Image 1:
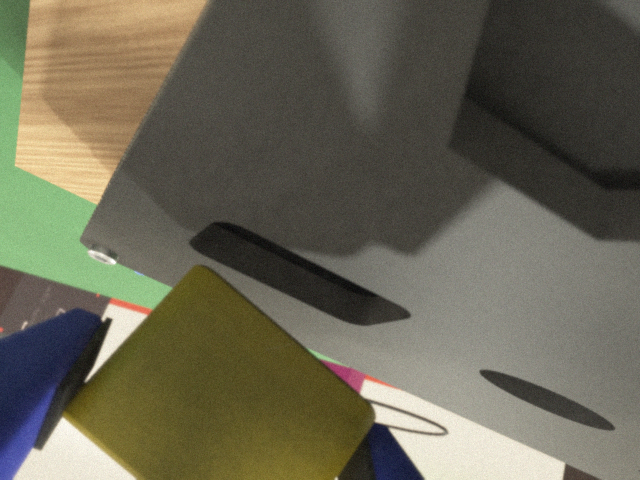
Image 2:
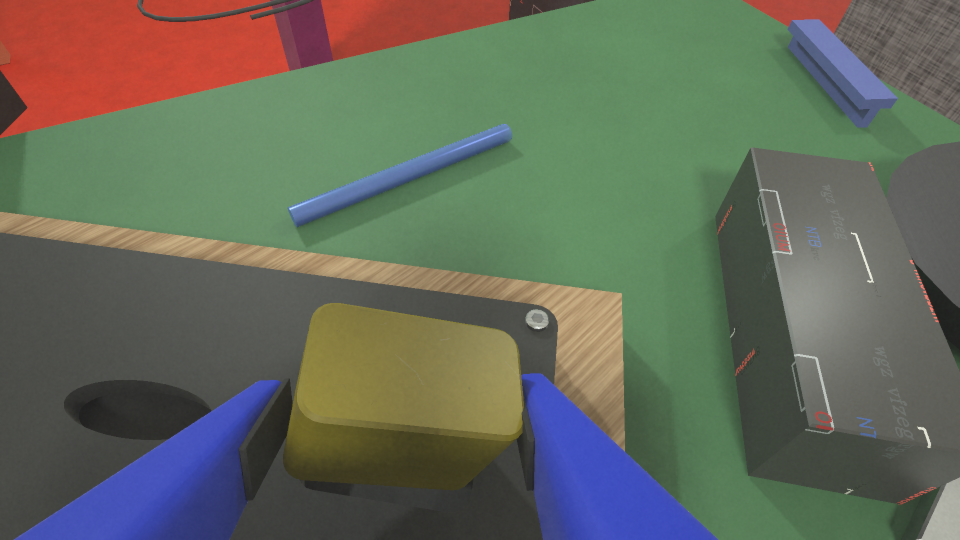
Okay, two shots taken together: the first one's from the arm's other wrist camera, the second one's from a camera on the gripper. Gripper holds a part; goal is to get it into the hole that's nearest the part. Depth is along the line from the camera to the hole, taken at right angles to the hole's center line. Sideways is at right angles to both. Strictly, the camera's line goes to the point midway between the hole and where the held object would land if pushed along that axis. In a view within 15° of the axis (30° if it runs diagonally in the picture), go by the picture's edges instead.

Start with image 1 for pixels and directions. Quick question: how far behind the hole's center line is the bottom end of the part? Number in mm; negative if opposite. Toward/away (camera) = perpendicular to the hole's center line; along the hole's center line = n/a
-1.1

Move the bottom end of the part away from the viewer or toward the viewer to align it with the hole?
Away

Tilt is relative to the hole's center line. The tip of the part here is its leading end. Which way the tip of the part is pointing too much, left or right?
It points too much to the right.

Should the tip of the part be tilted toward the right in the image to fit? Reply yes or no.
no

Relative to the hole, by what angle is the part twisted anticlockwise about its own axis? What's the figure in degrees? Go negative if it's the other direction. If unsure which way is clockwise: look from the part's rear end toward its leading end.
10.9

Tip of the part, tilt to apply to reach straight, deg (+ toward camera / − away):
3.9°

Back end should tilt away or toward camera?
away
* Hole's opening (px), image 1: (298, 279)
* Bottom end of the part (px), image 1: (277, 345)
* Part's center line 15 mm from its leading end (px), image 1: (217, 421)
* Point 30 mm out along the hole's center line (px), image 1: (234, 457)
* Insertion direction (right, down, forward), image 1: [0.31, -0.88, 0.37]
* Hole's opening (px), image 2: (391, 449)
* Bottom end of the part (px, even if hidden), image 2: (383, 432)
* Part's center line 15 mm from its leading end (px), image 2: (401, 401)
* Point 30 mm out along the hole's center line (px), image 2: (373, 385)
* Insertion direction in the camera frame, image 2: [-0.02, 0.63, 0.78]
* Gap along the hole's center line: 11.9 mm
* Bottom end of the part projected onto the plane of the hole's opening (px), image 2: (390, 454)
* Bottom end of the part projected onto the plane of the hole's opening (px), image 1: (301, 278)

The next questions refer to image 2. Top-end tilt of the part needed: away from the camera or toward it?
The top end needs tilting 7.2° away from the camera.

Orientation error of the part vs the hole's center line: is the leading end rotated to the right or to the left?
Left

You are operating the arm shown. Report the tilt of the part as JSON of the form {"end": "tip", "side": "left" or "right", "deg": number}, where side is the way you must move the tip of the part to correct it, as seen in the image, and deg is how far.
{"end": "tip", "side": "right", "deg": 17.6}

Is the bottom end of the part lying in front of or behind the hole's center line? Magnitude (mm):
1.0 mm in front

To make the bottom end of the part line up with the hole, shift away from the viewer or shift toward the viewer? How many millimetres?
1.0 mm away
